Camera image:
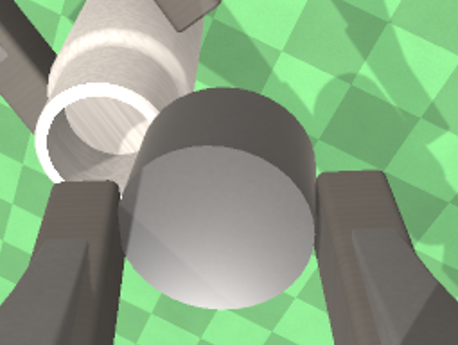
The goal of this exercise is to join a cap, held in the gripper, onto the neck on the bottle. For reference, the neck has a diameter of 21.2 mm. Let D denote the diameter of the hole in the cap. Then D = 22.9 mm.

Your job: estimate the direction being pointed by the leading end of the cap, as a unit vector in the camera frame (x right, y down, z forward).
[0.16, -0.55, 0.82]
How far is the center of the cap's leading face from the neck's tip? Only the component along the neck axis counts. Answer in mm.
1.1 mm
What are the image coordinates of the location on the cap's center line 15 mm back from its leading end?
[215, 223]
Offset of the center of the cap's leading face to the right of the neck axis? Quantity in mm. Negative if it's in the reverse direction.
+18.9
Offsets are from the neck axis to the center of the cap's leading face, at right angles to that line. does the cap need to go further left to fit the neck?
yes
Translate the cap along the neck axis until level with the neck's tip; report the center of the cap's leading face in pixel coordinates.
[226, 163]
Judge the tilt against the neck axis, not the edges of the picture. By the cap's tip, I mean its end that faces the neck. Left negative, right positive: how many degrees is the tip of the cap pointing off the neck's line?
4°
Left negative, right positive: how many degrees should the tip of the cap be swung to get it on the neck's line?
-4°
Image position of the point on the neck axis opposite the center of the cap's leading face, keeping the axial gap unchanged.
[101, 152]
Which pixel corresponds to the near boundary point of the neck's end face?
[111, 88]
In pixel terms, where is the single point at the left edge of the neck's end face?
[37, 136]
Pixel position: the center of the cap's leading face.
[226, 166]
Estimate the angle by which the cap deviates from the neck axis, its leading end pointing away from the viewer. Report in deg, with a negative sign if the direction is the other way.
-2
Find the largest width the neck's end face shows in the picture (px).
134 px
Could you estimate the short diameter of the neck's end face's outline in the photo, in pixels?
116 px
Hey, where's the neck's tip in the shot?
[102, 148]
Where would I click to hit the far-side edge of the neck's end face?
[95, 204]
